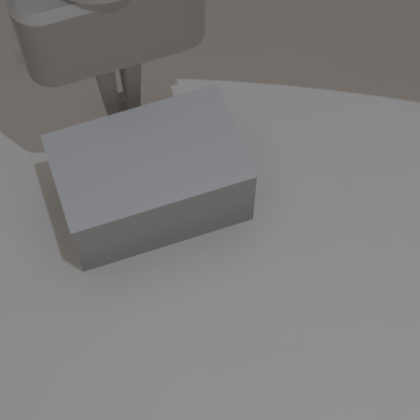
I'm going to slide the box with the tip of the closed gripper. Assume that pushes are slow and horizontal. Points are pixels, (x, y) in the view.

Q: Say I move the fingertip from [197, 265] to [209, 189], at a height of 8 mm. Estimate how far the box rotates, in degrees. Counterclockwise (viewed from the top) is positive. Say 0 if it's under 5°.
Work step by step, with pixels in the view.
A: In the view, it goes mostly up.
The center of mass is at [149, 178]. Projected to the push's height, it's at [151, 193].
The push's line passes right of the center of mass.
Pushing up, right of the center of mass, turns it counterclockwise.
Answer: 27
